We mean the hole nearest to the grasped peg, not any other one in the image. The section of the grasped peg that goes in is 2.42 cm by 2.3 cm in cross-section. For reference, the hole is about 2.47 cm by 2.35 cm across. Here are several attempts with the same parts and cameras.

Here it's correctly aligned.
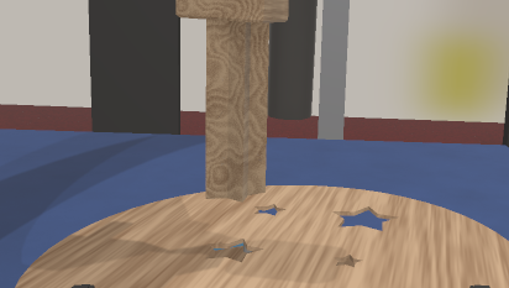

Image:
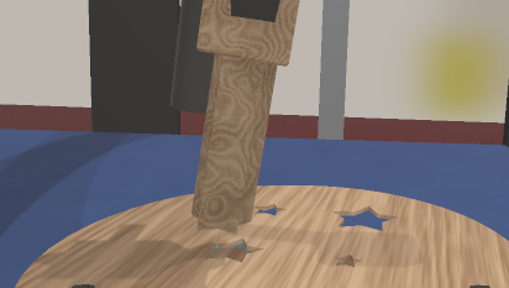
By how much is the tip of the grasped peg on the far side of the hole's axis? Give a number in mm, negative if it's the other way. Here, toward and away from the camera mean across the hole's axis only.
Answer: -1
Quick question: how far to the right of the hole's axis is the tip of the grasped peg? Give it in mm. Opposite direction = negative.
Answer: -5
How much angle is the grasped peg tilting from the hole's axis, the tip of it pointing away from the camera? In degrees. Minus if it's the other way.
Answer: 3.1
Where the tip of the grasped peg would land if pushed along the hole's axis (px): [219, 251]

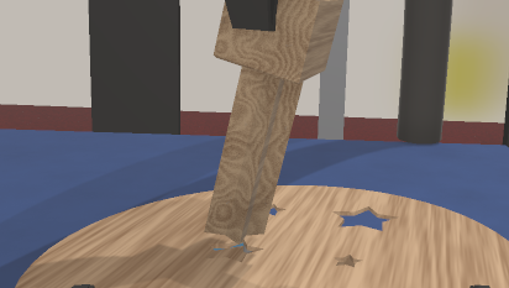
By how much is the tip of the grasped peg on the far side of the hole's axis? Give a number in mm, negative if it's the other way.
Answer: -4
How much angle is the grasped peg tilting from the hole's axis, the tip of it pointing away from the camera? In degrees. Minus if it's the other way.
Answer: 8.3
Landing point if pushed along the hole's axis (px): [232, 253]

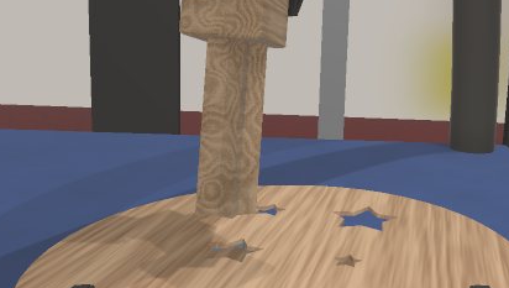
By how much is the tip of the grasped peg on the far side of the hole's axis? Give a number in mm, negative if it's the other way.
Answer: -1
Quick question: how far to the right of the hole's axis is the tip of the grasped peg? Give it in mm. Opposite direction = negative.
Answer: -4
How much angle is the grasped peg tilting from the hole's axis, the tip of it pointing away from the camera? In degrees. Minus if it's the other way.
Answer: -9.5
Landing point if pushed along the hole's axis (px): [223, 251]

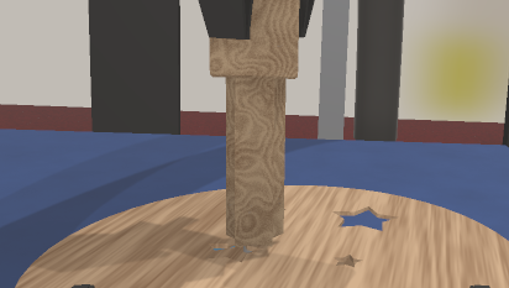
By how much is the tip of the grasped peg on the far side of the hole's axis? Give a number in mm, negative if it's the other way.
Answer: 4
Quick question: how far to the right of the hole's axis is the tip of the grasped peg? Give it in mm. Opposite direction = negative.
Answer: 9
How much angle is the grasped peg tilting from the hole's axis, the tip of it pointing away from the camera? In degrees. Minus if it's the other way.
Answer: -0.8
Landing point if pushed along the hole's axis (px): [254, 245]
